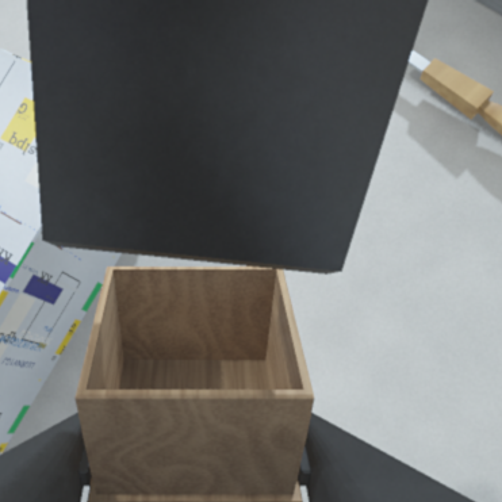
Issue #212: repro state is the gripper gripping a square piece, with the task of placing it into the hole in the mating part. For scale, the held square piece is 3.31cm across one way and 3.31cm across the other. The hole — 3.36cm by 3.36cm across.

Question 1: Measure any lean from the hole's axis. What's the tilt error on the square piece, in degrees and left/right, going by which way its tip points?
6° left
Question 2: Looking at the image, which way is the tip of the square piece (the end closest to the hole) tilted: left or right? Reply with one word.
left
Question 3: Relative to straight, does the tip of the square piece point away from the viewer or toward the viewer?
toward
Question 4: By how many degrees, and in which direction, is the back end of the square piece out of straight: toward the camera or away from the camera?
4°, away from the camera
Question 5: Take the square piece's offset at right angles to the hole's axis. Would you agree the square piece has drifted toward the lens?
Yes
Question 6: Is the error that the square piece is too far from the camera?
No
